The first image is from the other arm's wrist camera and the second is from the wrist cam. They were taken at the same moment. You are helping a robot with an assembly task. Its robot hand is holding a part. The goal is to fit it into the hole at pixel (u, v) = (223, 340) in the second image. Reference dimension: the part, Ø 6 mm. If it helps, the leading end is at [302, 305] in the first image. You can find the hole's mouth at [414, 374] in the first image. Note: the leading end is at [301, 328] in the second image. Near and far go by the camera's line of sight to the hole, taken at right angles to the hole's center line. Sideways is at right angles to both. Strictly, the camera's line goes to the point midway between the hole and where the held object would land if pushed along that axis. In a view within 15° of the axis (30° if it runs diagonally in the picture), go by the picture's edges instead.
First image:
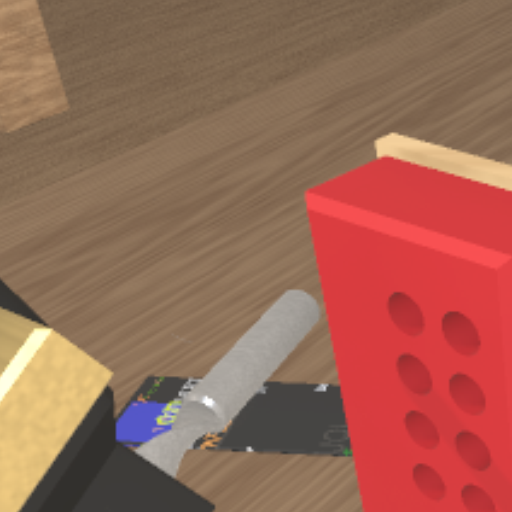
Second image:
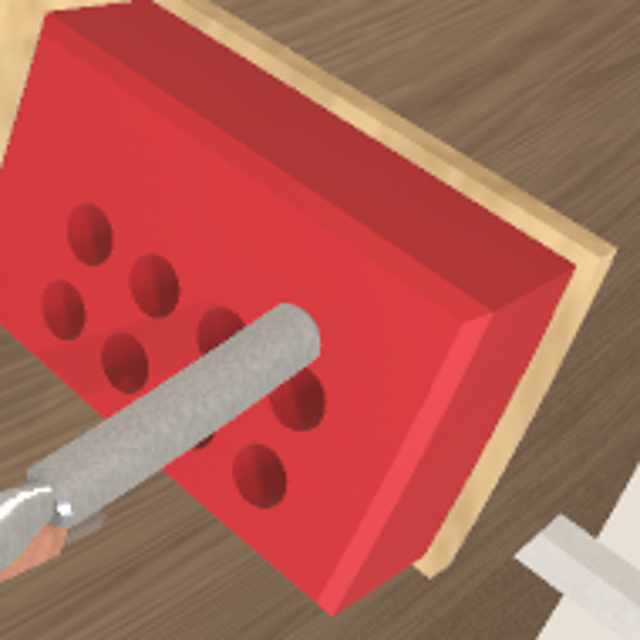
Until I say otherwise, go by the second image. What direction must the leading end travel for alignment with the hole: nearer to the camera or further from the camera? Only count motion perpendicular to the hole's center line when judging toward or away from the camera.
Further
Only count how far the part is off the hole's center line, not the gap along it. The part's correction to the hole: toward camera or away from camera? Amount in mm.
Away from camera, 16.8 mm.
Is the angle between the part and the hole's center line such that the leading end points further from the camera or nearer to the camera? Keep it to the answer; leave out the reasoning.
Nearer
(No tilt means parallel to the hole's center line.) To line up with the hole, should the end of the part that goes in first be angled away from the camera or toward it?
away
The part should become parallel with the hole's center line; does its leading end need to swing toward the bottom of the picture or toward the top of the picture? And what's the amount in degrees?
Down, 11.4°
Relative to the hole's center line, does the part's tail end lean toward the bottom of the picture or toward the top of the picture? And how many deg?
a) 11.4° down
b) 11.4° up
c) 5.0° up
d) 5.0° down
a
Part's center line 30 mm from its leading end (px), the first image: [196, 421]
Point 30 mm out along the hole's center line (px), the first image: [264, 472]
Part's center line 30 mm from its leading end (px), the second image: [32, 508]
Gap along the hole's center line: 8.3 mm
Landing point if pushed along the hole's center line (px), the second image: [354, 306]
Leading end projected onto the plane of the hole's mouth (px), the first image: [343, 283]
